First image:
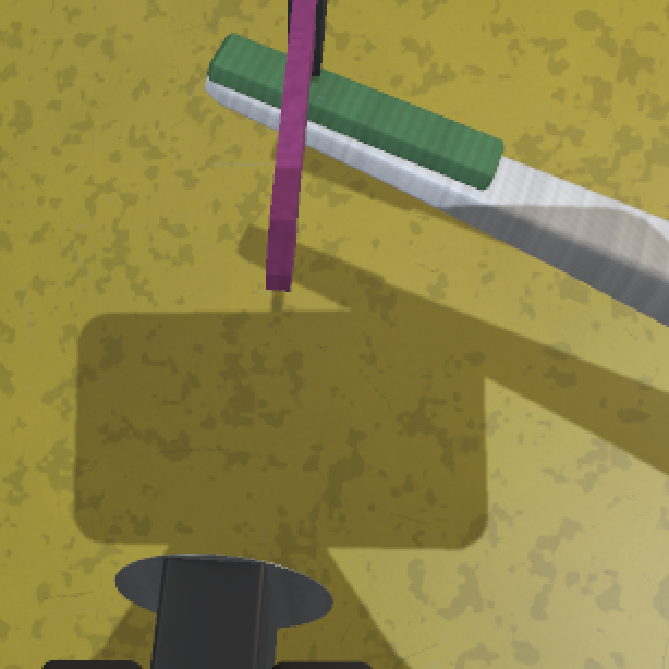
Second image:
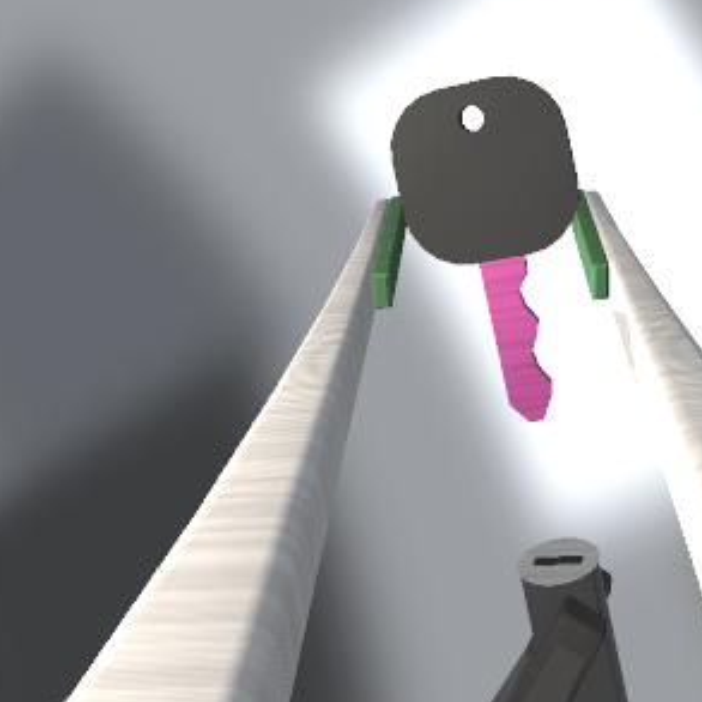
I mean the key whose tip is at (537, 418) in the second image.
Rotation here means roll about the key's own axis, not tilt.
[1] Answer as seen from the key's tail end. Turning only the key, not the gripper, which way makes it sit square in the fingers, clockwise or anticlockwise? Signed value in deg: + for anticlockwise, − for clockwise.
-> +11
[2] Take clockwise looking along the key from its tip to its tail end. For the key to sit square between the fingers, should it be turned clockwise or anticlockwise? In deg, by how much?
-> 11° clockwise
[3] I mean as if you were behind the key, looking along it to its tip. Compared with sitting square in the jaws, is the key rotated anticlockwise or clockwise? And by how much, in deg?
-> 11° clockwise
